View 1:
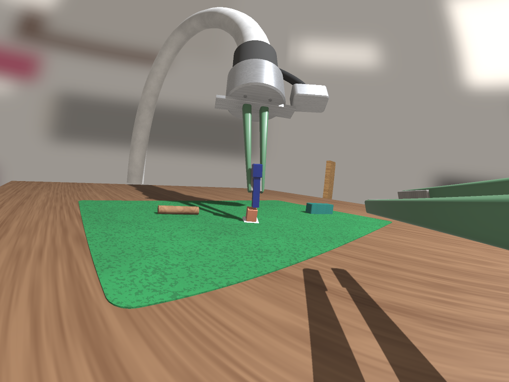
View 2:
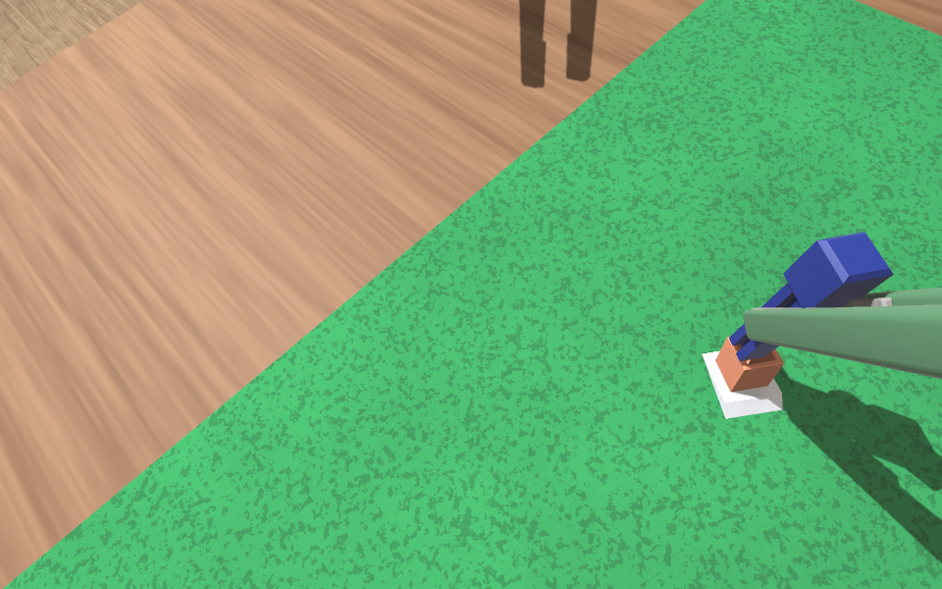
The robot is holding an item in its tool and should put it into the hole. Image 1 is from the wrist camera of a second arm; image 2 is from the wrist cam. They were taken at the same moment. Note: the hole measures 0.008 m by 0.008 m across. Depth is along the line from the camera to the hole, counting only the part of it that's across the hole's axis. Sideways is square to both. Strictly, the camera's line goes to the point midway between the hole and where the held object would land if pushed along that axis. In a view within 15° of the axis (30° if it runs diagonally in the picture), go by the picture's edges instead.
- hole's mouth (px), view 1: [252, 208]
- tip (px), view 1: [255, 207]
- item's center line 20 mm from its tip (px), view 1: [256, 189]
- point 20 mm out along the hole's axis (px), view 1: [254, 191]
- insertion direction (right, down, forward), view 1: [-0.13, 0.95, 0.27]
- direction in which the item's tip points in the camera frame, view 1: [-0.04, 0.99, 0.11]
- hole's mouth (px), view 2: [755, 349]
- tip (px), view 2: [746, 347]
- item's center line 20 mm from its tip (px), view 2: [782, 317]
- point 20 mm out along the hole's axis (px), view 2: [780, 309]
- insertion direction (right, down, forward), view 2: [0.13, 0.60, 0.79]
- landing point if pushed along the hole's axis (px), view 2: [744, 350]
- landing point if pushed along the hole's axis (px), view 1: [255, 208]
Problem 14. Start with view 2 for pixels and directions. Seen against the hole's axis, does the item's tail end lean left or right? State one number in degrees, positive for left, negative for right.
-10
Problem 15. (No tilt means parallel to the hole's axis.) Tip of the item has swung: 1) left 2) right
1
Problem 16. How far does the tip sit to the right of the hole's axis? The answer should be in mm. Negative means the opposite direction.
-2
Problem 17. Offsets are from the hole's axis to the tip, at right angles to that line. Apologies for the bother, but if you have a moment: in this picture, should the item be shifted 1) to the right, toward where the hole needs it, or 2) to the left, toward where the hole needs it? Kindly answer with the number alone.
1
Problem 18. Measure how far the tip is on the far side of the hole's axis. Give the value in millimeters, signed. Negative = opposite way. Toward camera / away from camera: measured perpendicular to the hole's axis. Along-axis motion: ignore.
-2
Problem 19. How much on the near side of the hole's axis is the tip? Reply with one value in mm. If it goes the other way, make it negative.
2
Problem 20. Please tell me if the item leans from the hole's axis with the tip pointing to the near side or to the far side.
far side
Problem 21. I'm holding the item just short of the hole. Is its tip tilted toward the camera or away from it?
Away from the camera.
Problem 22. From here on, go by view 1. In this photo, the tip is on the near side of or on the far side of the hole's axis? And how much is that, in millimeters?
0 mm
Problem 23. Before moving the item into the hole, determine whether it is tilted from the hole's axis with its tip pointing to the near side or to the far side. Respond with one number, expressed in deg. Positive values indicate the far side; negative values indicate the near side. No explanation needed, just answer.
-9
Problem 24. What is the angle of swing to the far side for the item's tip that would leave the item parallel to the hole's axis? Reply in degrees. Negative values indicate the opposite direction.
9
